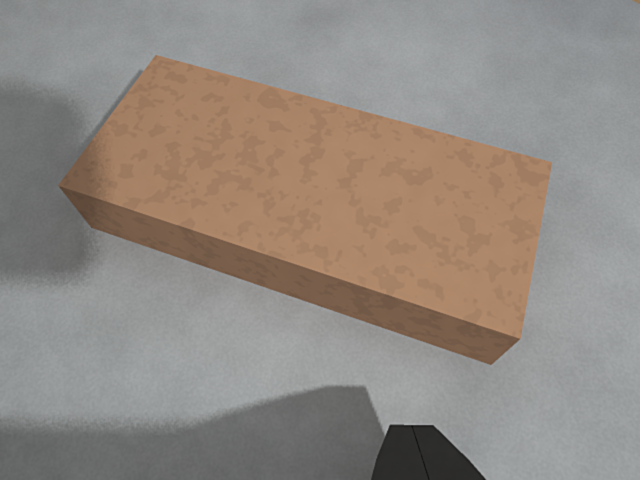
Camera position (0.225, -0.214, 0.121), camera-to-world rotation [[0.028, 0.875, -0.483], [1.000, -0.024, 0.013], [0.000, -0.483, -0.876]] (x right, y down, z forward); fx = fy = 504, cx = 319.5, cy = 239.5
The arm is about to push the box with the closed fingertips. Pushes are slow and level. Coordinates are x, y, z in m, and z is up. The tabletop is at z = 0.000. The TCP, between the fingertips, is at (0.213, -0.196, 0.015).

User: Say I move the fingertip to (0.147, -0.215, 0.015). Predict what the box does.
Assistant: It slides, and turns counterclockwise by about 15° (seen from above).

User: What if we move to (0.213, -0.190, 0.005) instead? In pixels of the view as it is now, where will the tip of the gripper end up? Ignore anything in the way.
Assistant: (429, 449)
